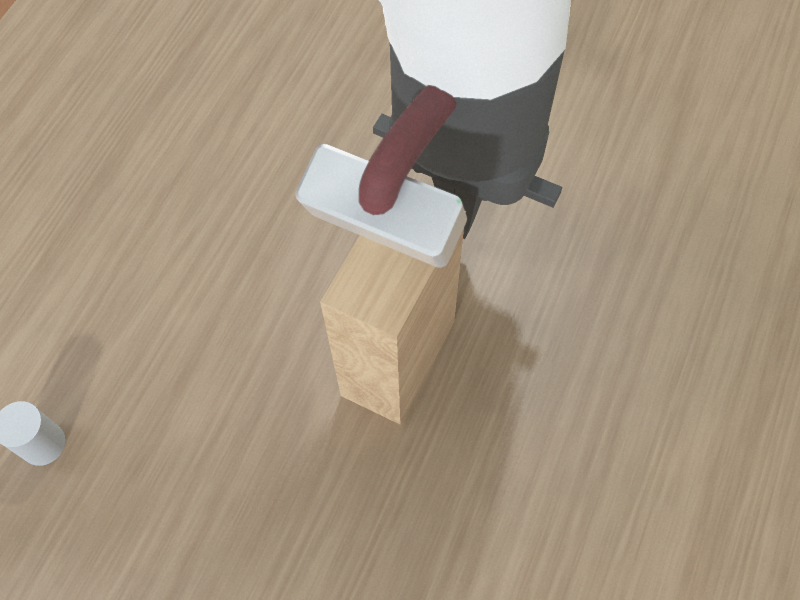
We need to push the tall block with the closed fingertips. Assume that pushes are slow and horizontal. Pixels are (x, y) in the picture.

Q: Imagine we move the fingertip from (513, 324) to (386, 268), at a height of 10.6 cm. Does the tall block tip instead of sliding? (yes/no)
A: yes
